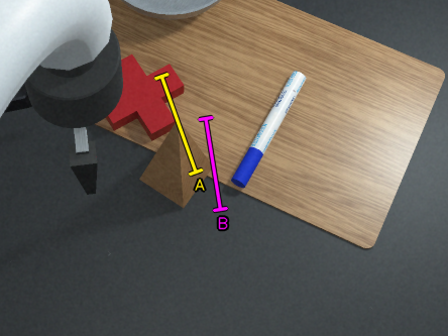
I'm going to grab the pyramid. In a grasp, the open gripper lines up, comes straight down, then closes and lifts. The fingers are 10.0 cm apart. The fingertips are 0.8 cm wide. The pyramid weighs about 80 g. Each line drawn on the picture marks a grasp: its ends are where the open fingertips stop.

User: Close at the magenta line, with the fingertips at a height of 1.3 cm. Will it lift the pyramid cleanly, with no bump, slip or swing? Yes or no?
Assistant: No
